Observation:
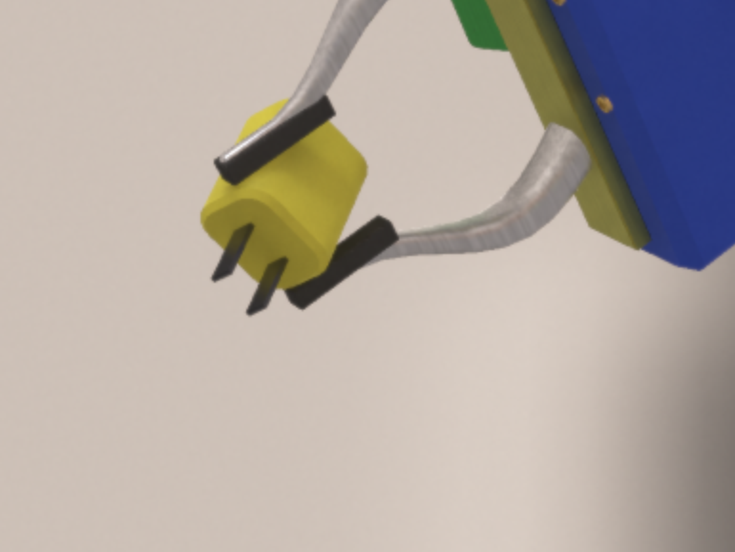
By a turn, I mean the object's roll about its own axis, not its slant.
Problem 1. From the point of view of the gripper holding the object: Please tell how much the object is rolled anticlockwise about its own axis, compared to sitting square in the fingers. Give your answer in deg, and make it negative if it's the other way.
-17
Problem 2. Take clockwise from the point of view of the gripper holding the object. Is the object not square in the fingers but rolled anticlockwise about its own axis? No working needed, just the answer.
no
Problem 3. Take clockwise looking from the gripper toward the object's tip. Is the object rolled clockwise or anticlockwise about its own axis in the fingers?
clockwise
